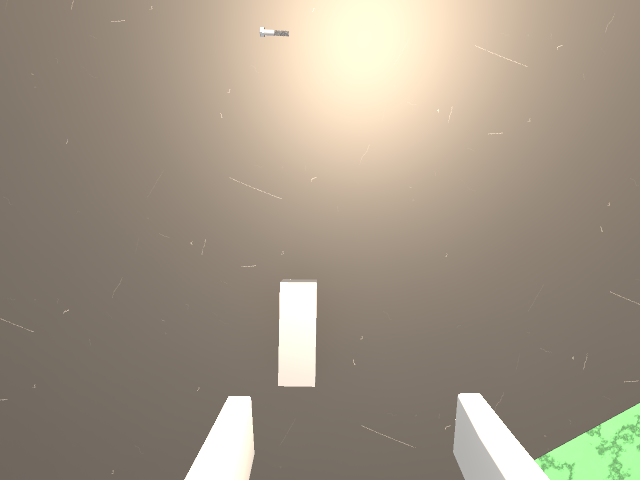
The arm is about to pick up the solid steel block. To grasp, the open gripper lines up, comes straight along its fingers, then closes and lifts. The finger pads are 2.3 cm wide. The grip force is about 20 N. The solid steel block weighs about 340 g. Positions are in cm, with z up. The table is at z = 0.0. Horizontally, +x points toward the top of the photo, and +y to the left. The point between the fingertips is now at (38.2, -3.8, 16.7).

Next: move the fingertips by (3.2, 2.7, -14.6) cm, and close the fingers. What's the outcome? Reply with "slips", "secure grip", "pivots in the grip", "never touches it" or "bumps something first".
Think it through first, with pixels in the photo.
Open fingertips: (249, 284) and (344, 283)
Their height above the table: 2.2 cm
Way in: clear.
The fingers overlap it by 0.6 cm from their tips.
Width at the pads: 2.4 cm
Once gripped, the pads press on it head-on.
Weight: about 340 g
Center of mass: (298, 330)
The pads can hold that.
Answer: secure grip

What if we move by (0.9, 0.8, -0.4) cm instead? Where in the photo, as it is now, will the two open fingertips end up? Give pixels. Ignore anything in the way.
(229, 395) and (425, 393)

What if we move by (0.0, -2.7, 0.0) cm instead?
(336, 426) and (539, 424)
